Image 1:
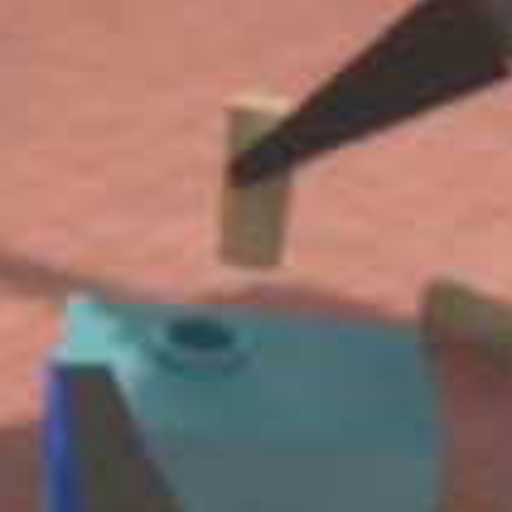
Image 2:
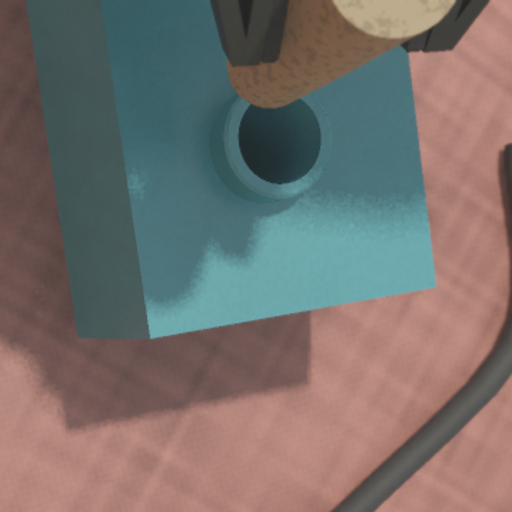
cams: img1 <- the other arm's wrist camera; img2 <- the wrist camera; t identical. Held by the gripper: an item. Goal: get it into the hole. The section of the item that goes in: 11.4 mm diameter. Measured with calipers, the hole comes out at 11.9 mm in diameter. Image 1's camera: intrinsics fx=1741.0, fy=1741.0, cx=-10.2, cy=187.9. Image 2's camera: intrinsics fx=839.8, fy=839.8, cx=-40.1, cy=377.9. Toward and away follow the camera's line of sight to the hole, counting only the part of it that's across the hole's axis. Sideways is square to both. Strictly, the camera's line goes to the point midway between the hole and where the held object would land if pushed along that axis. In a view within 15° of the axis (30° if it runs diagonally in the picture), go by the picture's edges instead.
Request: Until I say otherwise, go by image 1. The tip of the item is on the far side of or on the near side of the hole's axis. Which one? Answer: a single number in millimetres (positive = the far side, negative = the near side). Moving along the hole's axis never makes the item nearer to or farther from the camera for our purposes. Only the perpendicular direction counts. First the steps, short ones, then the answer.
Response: Image 1: leading end at (249, 262), hole at (200, 335)
Image 2: leading end at (270, 63), hole at (280, 138)
Let g be the gap along the axis, d the offset away from image 1's camera, and s the offset to the right in image 1
s ≈ 6.9 mm
In image 1 it looks 12.6 mm out along the axis: 0.9 g + 0.44 d - 0.01 s = 12.6
In image 2 it looks 1.7 mm out along the axis: 0.55 g - 0.81 d + 0.21 s = 1.7
Solving: g = 10.7 mm, d = 6.9 mm
Final answer: 6.9
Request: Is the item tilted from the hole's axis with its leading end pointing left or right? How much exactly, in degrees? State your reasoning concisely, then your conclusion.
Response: Leading end at (249, 262)
20 mm back along its center line: (261, 143)
If it were straight, that would be at (260, 148)
The difference has a component of 1.3 px right
At about 6.29 px/mm, that's 1.3 / 6.29 = 0.2 mm
Its rear end leans asin(0.2 / 20) = 1° that way, so its leading end points left
Final answer: 1 deg left
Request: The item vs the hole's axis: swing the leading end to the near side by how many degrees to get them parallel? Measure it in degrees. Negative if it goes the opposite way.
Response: -9
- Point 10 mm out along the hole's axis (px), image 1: (204, 279)
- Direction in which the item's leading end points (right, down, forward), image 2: [-0.03, -0.06, 1.00]
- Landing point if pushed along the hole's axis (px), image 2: (225, 90)
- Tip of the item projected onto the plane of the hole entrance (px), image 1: (243, 321)
